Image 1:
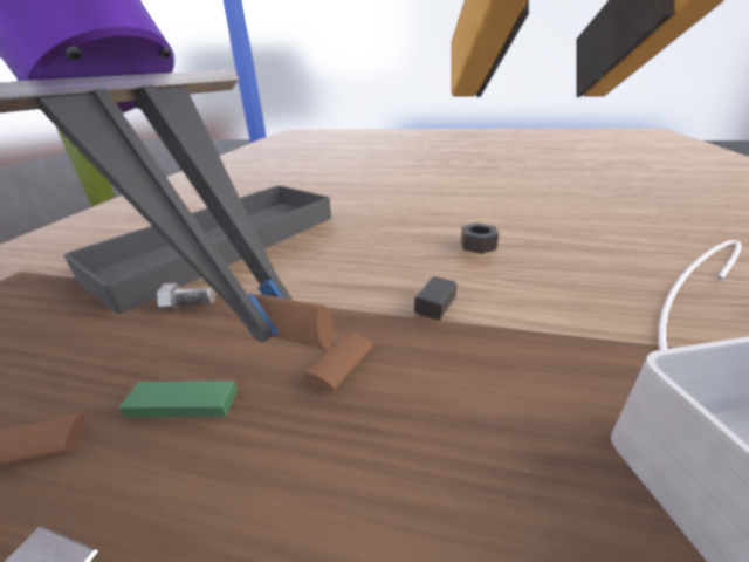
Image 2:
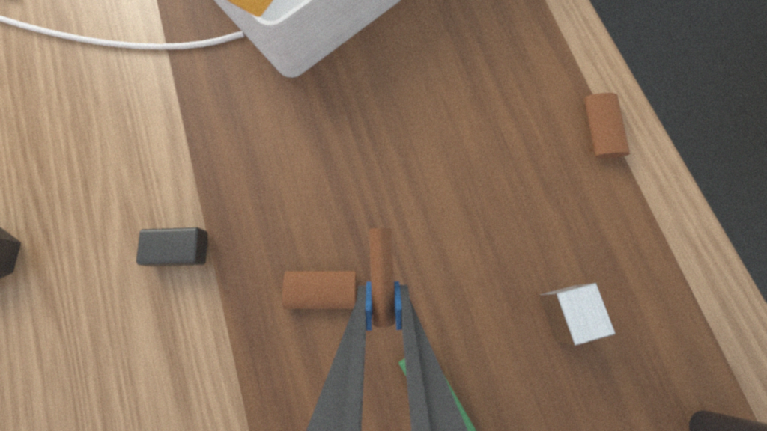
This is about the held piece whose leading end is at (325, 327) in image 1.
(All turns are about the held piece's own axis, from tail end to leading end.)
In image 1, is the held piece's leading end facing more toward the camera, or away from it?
Toward

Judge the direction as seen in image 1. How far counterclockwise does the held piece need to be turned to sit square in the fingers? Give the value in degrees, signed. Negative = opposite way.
5
